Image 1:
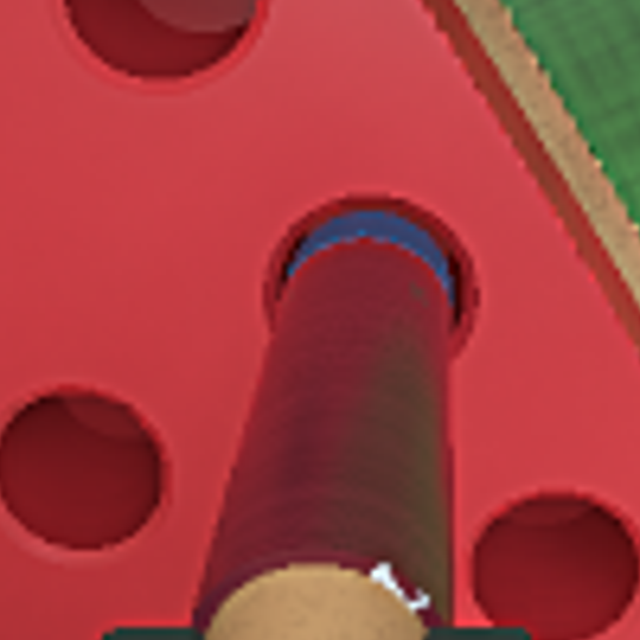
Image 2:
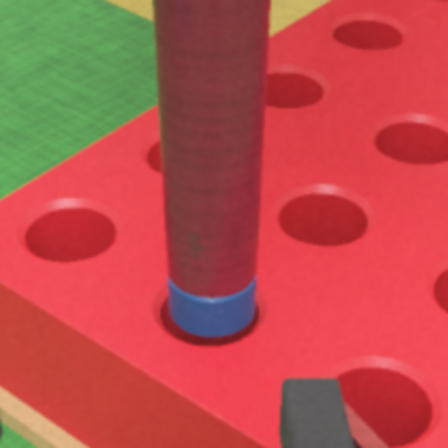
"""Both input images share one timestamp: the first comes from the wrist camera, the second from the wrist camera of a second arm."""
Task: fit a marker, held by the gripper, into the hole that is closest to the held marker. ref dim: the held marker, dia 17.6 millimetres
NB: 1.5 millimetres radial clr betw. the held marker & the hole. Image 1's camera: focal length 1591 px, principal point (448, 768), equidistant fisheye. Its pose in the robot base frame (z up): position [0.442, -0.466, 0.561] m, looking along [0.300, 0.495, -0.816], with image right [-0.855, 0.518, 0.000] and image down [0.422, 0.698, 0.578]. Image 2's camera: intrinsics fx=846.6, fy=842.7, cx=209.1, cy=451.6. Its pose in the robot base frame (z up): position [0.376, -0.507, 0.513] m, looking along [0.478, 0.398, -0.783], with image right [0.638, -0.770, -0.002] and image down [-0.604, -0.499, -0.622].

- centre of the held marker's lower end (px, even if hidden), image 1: (369, 286)
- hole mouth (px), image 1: (370, 298)
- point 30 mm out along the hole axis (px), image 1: (356, 400)
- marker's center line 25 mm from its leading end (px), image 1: (358, 368)
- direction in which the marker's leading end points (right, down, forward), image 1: [0.00, -0.58, 0.81]
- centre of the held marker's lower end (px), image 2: (212, 310)
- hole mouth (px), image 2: (209, 306)
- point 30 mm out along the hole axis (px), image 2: (209, 180)
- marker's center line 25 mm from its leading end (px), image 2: (212, 207)
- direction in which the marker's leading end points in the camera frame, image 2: [0.00, 0.62, 0.78]
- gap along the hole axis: 0.2 mm
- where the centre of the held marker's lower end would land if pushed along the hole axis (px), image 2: (212, 311)
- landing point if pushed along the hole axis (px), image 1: (369, 286)
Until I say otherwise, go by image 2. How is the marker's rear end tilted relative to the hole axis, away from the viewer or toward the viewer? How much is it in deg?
0°
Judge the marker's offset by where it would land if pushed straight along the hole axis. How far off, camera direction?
1.3 mm too close to the camera.
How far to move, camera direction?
1.3 mm away from the camera.
